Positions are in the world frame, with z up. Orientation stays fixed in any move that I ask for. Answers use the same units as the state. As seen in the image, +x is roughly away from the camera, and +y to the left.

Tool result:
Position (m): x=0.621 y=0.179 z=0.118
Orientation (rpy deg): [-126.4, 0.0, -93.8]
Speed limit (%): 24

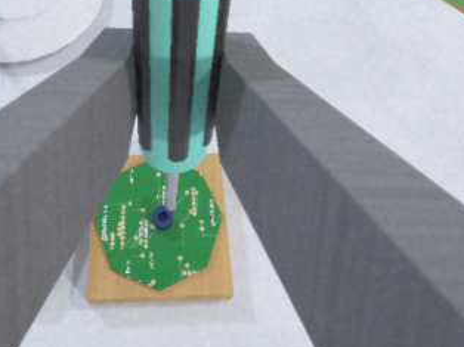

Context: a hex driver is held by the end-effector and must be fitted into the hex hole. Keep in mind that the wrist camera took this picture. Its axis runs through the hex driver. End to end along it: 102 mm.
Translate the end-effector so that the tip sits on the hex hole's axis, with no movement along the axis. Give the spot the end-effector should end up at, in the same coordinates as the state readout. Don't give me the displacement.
x=0.631 y=0.181 z=0.118
